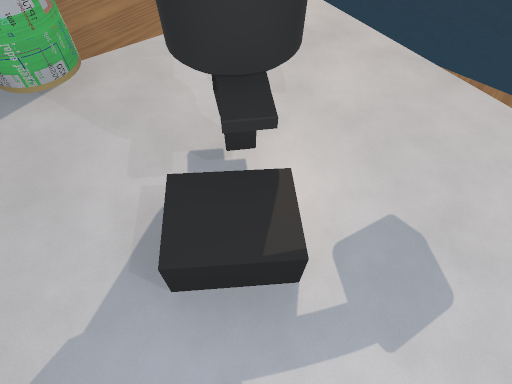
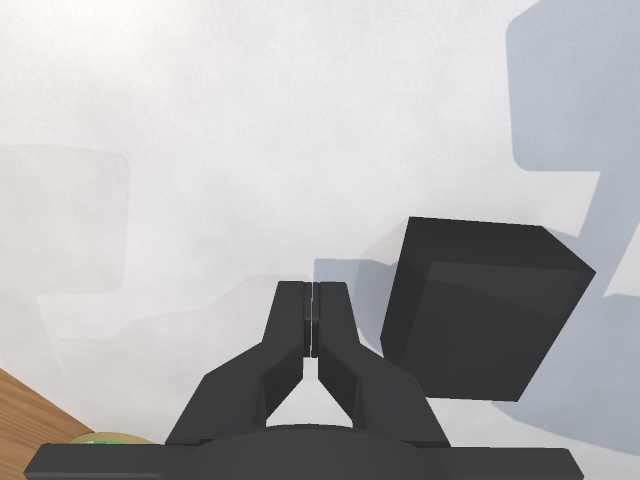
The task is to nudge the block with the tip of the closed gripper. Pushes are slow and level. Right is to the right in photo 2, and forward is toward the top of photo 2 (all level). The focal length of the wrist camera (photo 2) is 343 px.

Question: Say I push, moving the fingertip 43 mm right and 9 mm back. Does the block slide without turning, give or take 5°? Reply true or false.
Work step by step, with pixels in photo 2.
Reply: The push goes from [311, 300] to [430, 318].
In photo 2, it goes mostly right.
The center of mass is at [465, 312]. Projected to the push's height, it's at [471, 323].
The push's line passes through the center of mass.
Pushing right, through the center of mass, slides it with almost no turn.
Answer: true

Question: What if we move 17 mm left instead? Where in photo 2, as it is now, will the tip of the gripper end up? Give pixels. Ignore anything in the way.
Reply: [263, 301]
